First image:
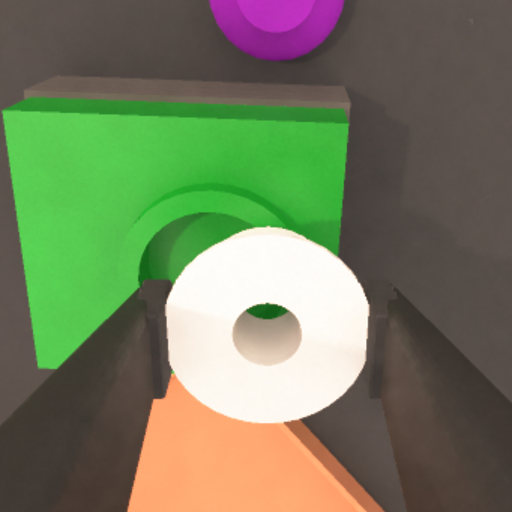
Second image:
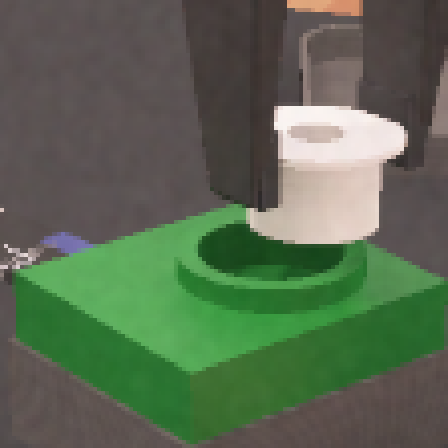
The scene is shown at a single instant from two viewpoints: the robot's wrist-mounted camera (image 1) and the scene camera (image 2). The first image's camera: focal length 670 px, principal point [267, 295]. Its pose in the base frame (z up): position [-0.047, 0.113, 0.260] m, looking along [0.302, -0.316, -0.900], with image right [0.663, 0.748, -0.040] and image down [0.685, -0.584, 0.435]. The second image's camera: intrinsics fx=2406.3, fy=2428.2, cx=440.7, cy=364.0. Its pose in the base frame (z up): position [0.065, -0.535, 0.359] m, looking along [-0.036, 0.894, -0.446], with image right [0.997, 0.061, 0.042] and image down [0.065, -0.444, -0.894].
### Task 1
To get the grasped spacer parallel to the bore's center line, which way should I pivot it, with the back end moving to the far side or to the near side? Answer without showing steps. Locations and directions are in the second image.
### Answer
Near side
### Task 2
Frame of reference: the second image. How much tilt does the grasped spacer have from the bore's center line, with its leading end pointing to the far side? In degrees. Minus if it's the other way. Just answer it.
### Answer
-3.1
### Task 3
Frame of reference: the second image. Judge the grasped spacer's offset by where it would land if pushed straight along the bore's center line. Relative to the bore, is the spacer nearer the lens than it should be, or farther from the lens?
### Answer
Farther
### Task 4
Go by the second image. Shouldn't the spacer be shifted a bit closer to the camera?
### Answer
Yes
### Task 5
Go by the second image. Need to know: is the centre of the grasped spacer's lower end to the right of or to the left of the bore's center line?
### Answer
Right
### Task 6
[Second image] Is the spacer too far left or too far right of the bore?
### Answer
right
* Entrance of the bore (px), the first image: [212, 283]
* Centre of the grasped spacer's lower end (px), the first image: [267, 291]
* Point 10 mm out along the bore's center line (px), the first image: [207, 299]
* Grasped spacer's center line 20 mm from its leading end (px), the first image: [267, 325]
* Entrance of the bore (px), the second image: [271, 249]
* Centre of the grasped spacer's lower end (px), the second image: [313, 221]
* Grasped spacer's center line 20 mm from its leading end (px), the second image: [315, 150]
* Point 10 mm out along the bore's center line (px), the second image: [271, 214]
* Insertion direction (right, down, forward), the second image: [-0.04, 0.89, 0.45]
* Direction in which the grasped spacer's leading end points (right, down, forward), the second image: [-0.04, 0.92, 0.40]
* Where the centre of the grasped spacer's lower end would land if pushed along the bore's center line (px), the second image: [313, 235]
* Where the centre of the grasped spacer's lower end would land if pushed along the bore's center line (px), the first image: [267, 285]
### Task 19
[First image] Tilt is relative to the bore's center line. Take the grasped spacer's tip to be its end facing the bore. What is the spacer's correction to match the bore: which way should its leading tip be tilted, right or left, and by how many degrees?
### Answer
Right, 1.9 degrees
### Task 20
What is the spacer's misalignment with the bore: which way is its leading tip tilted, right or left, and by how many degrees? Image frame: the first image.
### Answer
Left, 1.9 degrees
